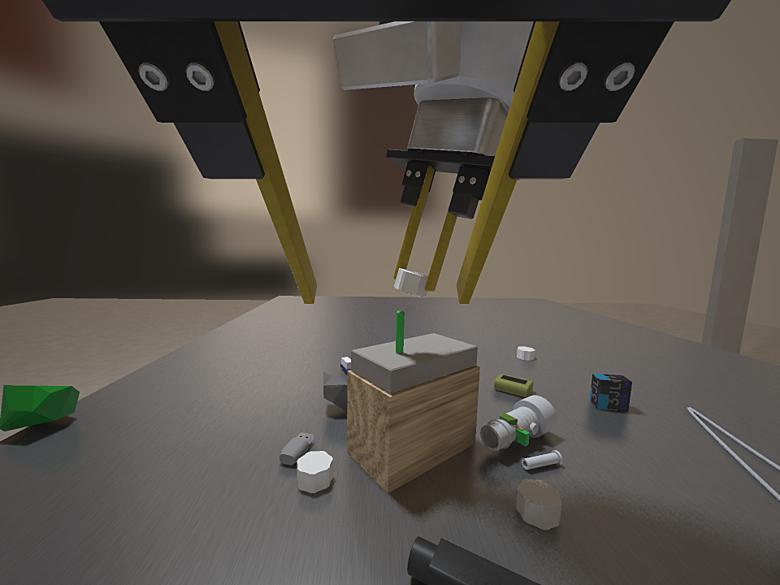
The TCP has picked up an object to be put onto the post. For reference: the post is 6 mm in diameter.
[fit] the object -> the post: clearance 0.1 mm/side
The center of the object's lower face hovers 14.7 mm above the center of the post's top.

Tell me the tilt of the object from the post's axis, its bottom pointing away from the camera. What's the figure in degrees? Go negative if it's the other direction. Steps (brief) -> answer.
If it were straight, the object would be seen about 82° from end-on
It's seen about 82° from end-on
Its tail end leans 82 - 82 = 0°
Answer: 0
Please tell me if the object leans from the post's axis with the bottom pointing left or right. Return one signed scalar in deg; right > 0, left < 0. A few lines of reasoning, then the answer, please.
Bottom at (410, 291)
10 mm back along its center line: (413, 278)
If it were straight, that would be at (410, 278)
The difference has a component of 3.4 px right
At about 1.36 px/mm, that's 3.4 / 1.36 = 2.5 mm
Its tail end leans asin(2.5 / 10) = 14° that way, so its bottom points left
Answer: -14
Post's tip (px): (400, 311)
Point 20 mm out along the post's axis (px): (401, 284)
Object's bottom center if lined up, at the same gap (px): (400, 291)
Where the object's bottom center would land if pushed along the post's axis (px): (409, 311)
